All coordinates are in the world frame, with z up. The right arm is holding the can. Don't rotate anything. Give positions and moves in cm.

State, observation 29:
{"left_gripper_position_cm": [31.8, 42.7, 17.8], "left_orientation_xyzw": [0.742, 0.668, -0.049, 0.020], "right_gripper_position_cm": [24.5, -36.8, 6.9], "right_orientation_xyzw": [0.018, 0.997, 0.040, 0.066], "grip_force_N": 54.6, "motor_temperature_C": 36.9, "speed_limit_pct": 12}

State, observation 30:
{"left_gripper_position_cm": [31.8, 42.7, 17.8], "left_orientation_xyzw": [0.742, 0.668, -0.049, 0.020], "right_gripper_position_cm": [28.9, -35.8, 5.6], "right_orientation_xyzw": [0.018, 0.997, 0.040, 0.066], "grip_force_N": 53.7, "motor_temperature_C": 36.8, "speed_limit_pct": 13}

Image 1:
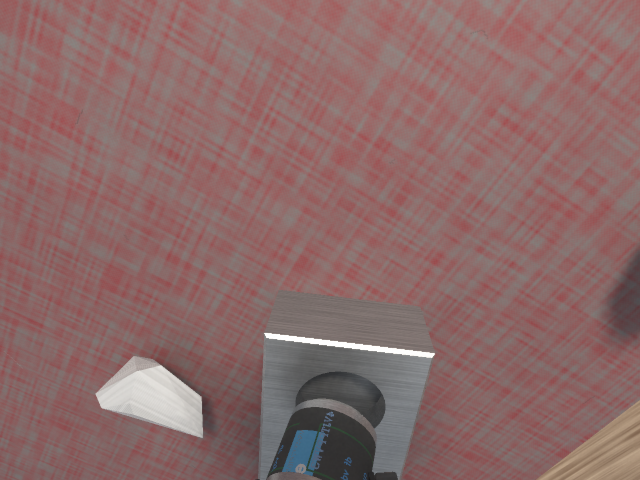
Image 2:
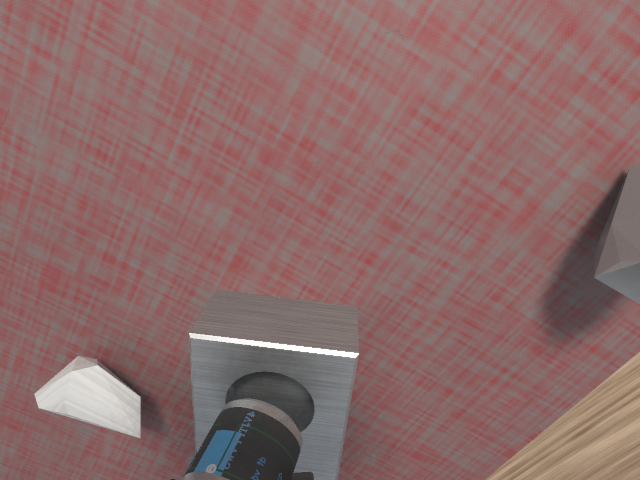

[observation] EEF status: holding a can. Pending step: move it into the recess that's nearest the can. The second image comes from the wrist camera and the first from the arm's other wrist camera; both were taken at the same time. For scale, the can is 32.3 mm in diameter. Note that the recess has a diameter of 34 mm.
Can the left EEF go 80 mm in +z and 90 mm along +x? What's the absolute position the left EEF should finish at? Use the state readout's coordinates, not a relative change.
[40.8, 42.7, 25.8]

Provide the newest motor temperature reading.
36.8 C

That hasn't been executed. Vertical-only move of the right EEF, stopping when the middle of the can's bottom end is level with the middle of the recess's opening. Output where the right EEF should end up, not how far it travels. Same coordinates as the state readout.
[28.9, -35.8, 5.2]
